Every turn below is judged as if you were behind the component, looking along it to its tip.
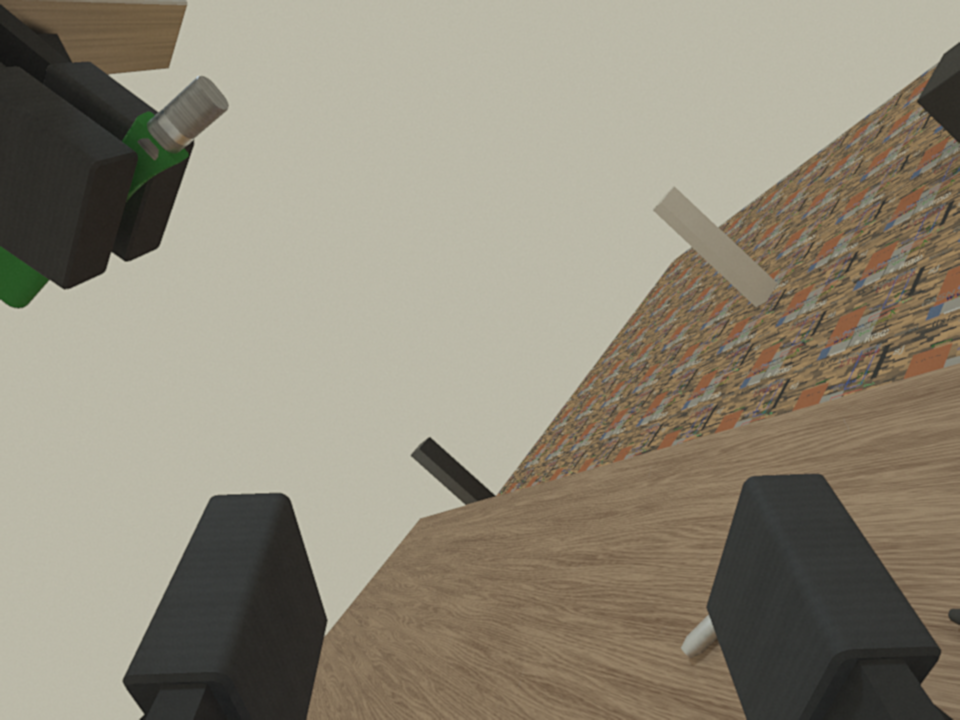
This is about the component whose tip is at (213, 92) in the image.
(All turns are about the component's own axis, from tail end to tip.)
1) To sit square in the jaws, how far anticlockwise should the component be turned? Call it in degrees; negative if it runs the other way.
+10.0
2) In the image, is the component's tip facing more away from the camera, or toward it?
toward
